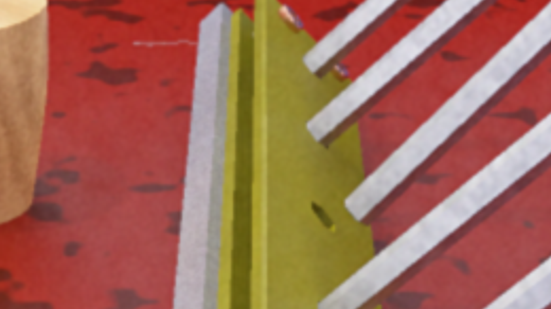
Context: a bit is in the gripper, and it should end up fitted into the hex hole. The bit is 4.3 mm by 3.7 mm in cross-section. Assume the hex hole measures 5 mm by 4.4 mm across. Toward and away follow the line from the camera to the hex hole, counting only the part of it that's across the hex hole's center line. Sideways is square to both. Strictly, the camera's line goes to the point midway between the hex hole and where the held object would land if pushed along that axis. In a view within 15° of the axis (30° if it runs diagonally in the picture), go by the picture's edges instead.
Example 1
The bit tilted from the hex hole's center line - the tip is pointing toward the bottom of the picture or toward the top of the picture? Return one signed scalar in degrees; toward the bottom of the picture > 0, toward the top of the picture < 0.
4
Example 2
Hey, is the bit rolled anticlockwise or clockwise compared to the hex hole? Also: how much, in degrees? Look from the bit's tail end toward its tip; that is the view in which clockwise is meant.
Hard to tell from this view: somewhere between 16 degrees clockwise and 13 degrees anticlockwise. A closer look or another angle would help.
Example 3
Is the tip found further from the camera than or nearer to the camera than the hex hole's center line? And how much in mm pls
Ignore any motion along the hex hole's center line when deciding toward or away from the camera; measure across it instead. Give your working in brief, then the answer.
Tip at (355, 214), hex hole at (323, 216)
Gap along the axis ≈ 3.6 mm
Pushed straight in, it lands at (333, 232)
Its miss has a component of 2.5 px nearer to the camera
Scale that way ≈ 2.14 px/mm
Offset = 2.5 / 2.14 = 1.2 mm
=> nearer, 1.2 mm
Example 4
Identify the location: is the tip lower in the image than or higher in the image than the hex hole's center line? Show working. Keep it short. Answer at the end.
Tip at (355, 214), hex hole at (323, 216)
Gap along the axis ≈ 3.6 mm
Pushed straight in, it lands at (333, 232)
Its miss has a component of 18.7 px toward the bottom of the picture
Scale that way ≈ 8.13 px/mm
Offset = 18.7 / 8.13 = 2.3 mm
=> lower
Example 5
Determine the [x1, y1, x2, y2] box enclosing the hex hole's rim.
[311, 201, 335, 232]
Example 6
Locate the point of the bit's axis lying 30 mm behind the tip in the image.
(538, 40)
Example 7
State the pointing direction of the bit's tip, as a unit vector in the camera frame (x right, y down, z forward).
[-0.71, 0.61, 0.36]
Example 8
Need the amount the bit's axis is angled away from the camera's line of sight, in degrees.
76 degrees
